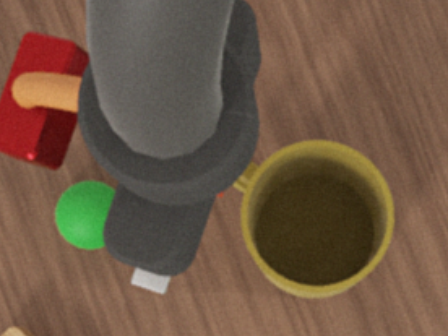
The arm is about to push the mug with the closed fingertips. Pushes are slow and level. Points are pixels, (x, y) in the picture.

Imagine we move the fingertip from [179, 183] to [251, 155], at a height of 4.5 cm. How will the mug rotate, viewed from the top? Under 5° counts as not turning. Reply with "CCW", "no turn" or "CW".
CW
